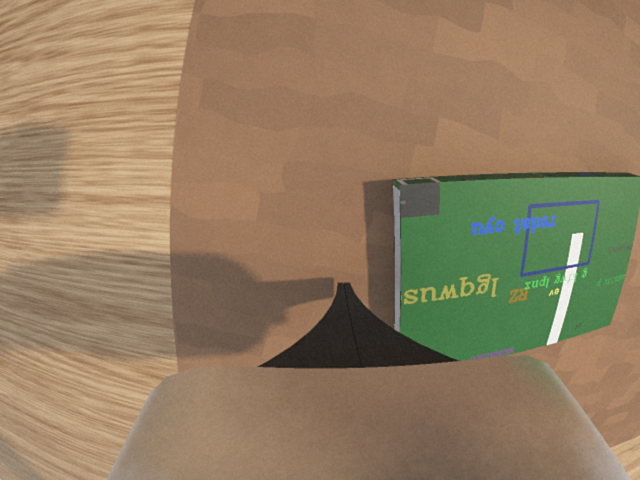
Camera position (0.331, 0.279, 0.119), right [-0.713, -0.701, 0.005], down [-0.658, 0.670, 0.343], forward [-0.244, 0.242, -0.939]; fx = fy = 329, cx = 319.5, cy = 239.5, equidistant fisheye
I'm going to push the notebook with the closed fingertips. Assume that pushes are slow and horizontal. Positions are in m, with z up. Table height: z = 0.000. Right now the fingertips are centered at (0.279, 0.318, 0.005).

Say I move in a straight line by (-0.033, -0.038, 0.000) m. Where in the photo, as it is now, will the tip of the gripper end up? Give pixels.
(463, 279)

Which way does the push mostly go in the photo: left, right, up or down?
right

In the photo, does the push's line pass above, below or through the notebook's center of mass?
Through it

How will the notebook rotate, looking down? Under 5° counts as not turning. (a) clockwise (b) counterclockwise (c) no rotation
c
